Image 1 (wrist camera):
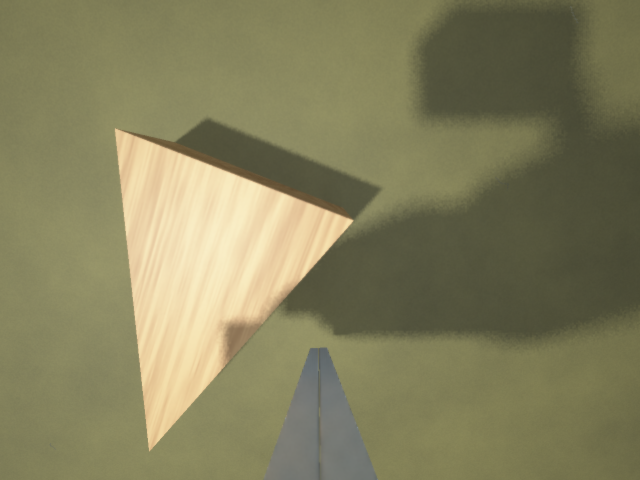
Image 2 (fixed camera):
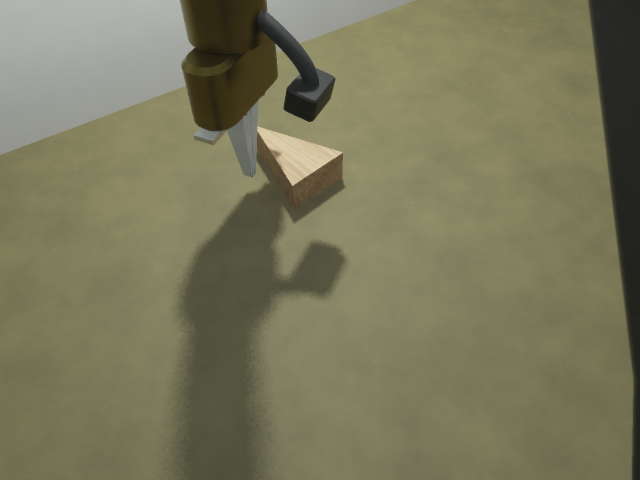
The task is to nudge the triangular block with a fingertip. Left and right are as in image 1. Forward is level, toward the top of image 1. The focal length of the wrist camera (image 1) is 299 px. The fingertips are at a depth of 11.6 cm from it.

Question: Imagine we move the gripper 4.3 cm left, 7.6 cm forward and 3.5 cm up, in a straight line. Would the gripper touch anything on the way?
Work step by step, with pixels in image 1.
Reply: Path of the gripper's tip: (318, 359) to (124, 146)
Height above the table: 2.2 cm to 5.7 cm
After 2.5 cm, a finger hits the triangular block at (241, 351).
Answer: Yes.
